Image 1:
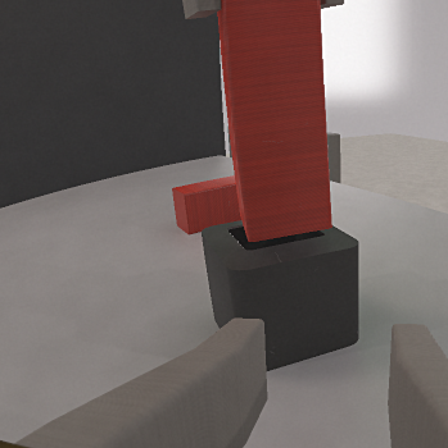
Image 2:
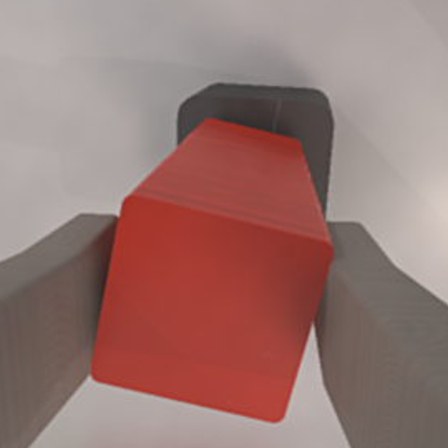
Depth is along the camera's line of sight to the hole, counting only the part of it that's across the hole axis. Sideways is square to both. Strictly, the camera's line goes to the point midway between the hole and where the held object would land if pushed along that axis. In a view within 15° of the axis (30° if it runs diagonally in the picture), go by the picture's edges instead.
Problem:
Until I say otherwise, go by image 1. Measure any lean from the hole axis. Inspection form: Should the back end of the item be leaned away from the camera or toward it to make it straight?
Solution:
The back end should be leaned 3.9° away from the camera.
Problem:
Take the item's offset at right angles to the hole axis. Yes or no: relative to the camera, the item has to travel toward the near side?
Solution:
No
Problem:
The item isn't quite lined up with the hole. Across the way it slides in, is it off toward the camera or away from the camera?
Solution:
toward
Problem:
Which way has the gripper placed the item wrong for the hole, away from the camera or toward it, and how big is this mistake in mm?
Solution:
Toward the camera, 10 mm.
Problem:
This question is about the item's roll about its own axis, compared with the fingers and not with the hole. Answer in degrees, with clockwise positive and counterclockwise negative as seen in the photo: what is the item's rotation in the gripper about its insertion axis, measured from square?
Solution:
+12.4°
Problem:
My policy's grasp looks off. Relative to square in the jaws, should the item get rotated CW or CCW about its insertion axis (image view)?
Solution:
CCW
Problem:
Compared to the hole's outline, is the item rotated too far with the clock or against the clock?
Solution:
with
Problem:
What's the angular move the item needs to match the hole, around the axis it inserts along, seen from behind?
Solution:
10.8 degrees counterclockwise
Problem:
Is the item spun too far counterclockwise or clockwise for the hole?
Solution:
Clockwise
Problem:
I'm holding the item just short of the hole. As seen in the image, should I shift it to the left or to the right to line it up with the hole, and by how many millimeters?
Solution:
To the left, 5 mm
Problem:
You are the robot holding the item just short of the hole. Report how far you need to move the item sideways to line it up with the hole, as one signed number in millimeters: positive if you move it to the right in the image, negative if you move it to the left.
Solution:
-5 mm
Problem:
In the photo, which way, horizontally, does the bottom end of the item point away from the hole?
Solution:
Right
